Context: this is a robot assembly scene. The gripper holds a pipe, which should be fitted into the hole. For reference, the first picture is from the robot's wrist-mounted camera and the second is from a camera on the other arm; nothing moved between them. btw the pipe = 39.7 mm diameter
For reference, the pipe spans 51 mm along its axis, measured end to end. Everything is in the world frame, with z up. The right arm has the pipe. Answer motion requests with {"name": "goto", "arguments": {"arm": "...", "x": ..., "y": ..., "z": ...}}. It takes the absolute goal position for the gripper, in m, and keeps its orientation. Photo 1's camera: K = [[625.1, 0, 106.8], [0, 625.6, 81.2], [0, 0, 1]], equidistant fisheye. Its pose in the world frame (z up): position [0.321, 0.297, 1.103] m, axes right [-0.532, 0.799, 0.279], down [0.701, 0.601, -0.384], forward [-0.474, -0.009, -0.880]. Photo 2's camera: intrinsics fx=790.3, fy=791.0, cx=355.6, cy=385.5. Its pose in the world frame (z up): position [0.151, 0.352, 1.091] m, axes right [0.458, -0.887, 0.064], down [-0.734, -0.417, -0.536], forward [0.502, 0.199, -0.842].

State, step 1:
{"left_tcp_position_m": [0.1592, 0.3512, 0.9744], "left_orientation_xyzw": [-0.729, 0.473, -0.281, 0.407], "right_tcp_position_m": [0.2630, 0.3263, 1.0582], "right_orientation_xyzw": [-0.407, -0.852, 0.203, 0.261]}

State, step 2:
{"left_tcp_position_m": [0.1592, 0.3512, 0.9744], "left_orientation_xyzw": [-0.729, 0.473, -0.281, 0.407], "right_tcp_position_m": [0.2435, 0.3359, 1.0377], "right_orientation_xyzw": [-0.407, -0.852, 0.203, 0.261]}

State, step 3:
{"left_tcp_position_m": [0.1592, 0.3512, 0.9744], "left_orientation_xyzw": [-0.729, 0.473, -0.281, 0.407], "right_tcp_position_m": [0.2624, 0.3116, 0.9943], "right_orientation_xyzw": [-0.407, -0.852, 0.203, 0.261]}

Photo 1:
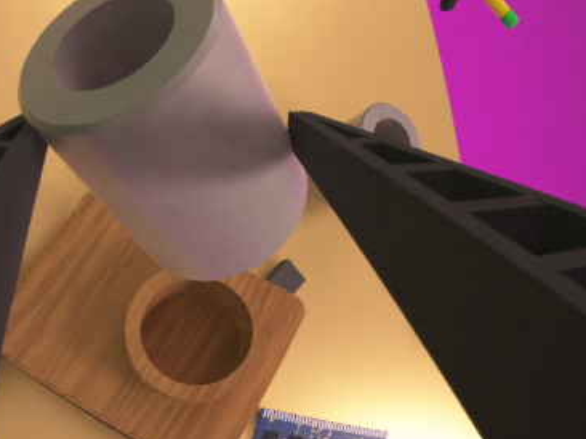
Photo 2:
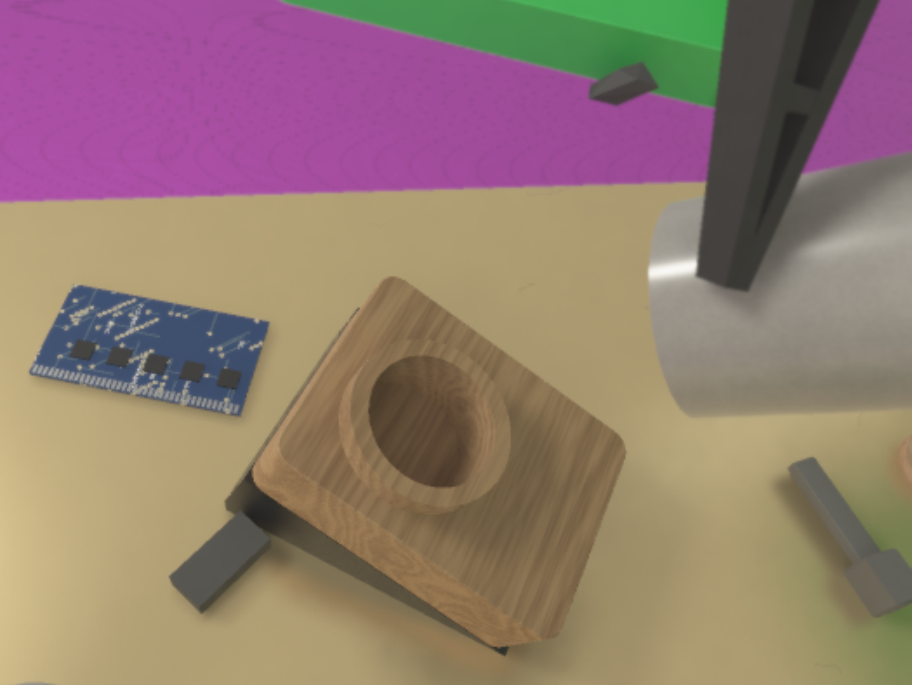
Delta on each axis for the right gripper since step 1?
[-0.0006, -0.0147, -0.0639]
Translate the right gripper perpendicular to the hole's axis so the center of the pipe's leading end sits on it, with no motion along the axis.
{"name": "goto", "arguments": {"arm": "right", "x": 0.2682, "y": 0.3221, "z": 0.9980}}
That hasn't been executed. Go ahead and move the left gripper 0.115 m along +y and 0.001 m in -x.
{"name": "goto", "arguments": {"arm": "left", "x": 0.1582, "y": 0.4662, "z": 0.9744}}
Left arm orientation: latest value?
[-0.729, 0.473, -0.281, 0.407]
